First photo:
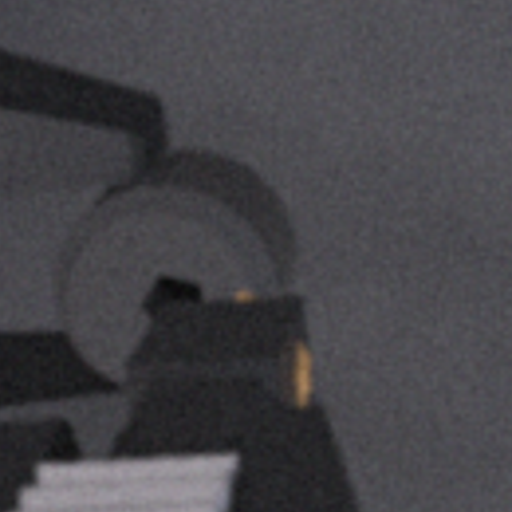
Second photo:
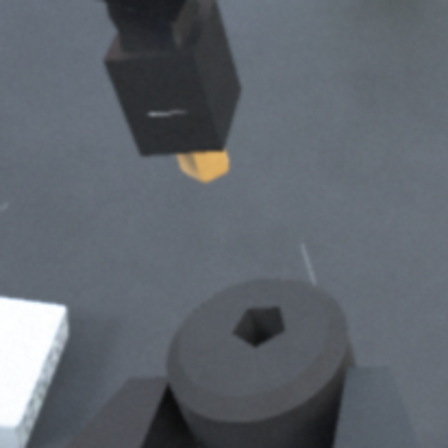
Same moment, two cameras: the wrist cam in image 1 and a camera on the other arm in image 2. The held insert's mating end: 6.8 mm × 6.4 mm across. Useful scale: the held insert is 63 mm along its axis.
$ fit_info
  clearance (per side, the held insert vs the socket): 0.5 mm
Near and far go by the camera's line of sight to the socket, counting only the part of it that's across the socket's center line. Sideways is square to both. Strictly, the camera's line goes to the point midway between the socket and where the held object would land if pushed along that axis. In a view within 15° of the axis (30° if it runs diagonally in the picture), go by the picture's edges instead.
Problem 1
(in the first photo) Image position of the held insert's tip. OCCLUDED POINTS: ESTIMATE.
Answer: (255, 317)

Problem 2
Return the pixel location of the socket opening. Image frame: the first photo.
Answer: (175, 305)

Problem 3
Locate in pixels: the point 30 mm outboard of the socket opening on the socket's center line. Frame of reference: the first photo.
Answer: (105, 420)

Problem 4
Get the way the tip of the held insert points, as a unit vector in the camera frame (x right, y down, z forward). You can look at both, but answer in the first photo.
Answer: [0.01, -0.25, 0.97]

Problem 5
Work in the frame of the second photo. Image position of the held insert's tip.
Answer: (208, 168)

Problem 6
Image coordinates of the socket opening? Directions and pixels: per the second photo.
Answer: (260, 325)

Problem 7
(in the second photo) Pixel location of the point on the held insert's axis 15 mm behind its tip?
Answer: (180, 82)

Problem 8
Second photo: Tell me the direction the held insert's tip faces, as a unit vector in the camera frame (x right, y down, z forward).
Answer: [0.07, 0.75, 0.66]

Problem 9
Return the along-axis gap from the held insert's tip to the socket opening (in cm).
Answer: 1.89 cm

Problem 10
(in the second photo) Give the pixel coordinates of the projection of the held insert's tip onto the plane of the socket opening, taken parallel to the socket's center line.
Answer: (239, 260)

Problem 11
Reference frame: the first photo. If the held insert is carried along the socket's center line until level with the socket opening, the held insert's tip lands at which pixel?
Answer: (285, 254)

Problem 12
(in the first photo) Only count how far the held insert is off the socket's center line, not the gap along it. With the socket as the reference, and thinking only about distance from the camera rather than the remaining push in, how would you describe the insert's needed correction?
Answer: Further from the camera

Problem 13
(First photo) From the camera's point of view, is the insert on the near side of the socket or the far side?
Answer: The near side.

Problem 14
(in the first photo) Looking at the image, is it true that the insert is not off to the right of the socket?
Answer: No

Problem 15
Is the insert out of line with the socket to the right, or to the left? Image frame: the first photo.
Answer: right

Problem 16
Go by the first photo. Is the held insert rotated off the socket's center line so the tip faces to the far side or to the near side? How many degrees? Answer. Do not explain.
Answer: 0°
